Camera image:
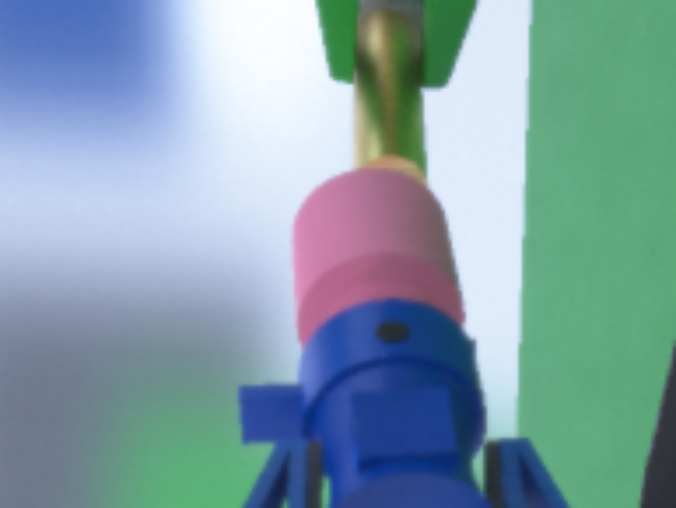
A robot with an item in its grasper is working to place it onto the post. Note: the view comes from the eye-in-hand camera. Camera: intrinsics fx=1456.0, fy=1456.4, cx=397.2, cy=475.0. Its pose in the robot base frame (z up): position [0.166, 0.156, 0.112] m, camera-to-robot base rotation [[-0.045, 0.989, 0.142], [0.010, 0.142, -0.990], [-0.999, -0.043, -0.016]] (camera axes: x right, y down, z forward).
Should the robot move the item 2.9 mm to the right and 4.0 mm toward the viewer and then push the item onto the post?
Not yet. That move goes the wrong way. Tilt the item's tail end 4.0° to the left, pivoting on its leading end. Move the item 2.9 mm to the right and 4.0 mm away from the viewer. Then guide it straight on.
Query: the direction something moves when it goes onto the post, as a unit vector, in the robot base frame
[-0.57, -0.82, 0.03]
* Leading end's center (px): (369, 235)
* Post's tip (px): (390, 190)
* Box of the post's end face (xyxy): [351, 156, 428, 222]
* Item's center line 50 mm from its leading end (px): (402, 486)
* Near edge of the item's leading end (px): (368, 166)
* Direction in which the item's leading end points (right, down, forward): [-0.09, -0.68, 0.73]
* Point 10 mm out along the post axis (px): (390, 228)
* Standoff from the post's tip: 17.7 mm
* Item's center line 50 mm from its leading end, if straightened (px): (371, 488)
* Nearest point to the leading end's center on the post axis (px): (391, 259)
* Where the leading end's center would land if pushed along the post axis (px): (369, 166)
